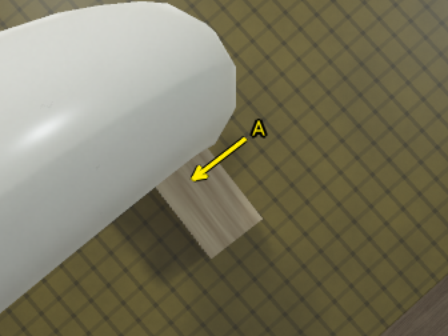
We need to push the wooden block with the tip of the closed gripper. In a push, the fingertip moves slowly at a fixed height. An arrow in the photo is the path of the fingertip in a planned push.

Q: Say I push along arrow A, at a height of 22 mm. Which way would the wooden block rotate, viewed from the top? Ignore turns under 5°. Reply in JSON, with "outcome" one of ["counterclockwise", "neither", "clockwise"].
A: {"outcome": "counterclockwise"}
